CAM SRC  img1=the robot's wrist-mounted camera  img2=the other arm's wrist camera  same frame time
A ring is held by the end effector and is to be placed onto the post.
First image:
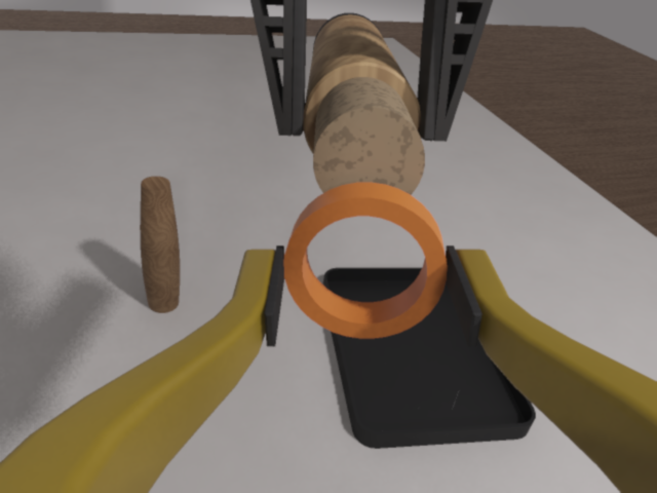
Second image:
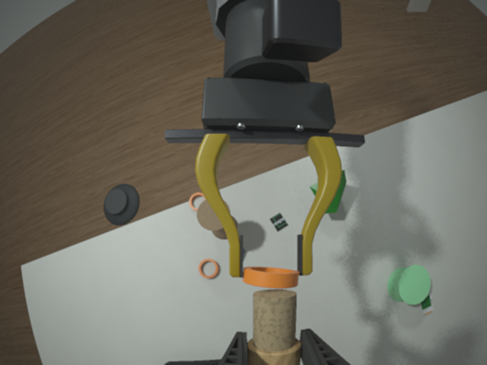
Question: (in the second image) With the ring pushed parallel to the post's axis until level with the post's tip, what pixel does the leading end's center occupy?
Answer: (270, 286)

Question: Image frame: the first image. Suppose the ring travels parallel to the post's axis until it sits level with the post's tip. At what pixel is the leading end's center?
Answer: (365, 248)

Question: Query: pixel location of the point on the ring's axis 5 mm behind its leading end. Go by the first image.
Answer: (364, 265)

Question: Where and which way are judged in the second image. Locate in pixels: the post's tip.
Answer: (275, 293)

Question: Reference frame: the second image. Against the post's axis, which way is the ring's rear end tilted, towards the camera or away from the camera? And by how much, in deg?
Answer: 1° away

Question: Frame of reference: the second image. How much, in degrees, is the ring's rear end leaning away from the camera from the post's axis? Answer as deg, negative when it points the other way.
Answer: 1

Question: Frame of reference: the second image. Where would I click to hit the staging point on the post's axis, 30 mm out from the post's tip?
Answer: (275, 233)

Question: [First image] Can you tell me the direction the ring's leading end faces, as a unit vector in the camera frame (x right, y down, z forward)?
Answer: [0.09, -0.47, 0.88]

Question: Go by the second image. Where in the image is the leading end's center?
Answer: (270, 283)

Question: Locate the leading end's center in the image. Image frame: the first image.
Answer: (365, 253)

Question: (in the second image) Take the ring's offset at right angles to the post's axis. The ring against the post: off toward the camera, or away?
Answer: away

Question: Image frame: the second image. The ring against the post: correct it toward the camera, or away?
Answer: toward the camera

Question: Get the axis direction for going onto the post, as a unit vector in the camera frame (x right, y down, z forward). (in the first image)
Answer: [0.00, -0.47, 0.88]

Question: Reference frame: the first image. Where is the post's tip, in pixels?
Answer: (368, 163)

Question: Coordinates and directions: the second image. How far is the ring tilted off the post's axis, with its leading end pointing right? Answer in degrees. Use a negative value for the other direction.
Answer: -5

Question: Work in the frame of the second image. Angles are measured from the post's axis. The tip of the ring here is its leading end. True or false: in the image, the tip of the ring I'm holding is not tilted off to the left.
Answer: False

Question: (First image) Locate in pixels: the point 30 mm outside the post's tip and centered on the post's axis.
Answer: (381, 234)

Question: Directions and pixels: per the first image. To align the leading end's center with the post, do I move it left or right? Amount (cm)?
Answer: 0.3 cm right
